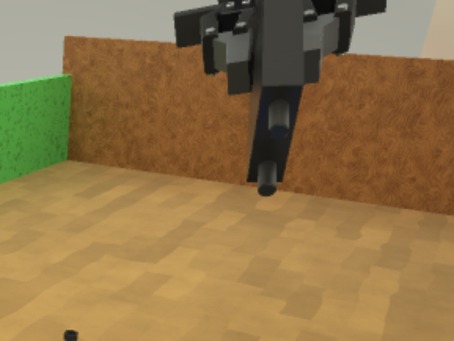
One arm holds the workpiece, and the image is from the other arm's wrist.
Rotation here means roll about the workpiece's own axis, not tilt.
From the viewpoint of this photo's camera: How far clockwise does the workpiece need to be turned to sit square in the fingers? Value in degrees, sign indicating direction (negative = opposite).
-9.0
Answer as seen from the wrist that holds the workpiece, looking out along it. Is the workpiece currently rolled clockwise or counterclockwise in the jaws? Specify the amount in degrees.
counterclockwise, 9.0°
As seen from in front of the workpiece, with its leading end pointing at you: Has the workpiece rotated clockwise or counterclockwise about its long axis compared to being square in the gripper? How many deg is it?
clockwise, 9.0°
